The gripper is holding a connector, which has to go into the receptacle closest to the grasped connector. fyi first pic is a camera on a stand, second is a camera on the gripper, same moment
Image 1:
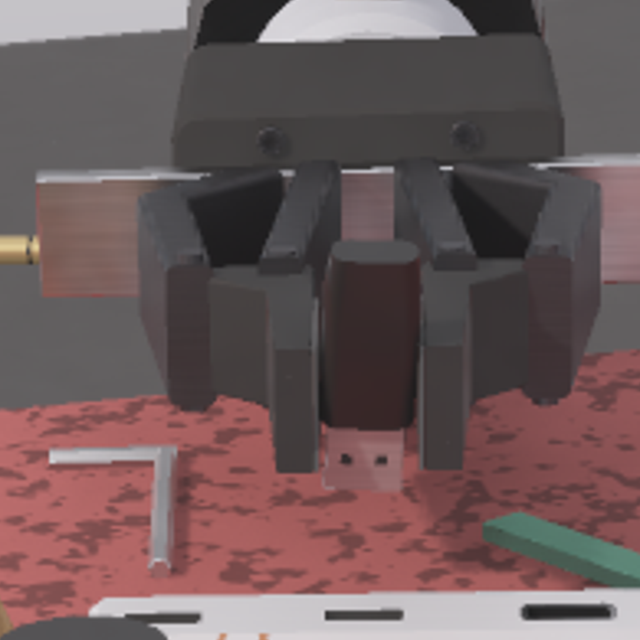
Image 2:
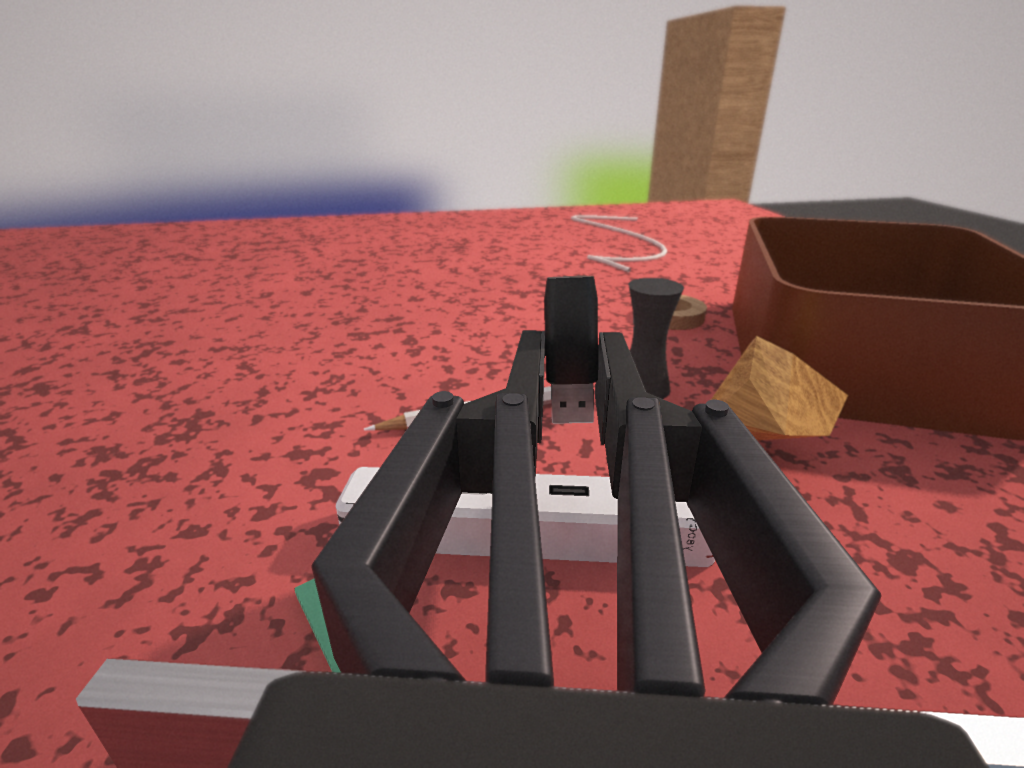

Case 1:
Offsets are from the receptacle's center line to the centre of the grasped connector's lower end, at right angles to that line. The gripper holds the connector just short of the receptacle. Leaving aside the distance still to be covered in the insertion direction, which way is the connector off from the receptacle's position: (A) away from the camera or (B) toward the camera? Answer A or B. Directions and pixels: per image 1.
B

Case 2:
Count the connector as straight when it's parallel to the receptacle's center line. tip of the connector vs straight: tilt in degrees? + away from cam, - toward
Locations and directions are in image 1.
+14°

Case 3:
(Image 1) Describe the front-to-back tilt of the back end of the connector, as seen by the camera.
Leaning toward the camera

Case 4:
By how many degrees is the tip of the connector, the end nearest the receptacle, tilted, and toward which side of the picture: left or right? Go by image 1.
3° to the left

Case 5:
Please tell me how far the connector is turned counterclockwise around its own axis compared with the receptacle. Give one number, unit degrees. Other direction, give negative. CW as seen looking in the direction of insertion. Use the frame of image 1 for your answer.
0
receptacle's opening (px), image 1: [364, 615]
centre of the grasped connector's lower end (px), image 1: [362, 483]
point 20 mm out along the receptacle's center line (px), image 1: [363, 496]
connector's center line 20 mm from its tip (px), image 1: [368, 373]
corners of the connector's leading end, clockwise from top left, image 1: [323, 474], [401, 476], [401, 492], [323, 489]
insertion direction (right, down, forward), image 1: [0.06, 0.92, 0.38]
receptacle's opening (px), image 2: [569, 490]
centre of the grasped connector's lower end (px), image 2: [572, 421]
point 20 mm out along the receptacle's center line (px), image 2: [572, 435]
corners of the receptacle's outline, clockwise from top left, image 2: [549, 484], [588, 486], [589, 496], [548, 494]
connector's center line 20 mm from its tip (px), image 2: [571, 353]
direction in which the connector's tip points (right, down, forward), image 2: [0.04, 0.97, 0.25]
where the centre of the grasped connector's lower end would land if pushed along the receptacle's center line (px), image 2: [569, 484]
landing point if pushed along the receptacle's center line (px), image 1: [364, 621]
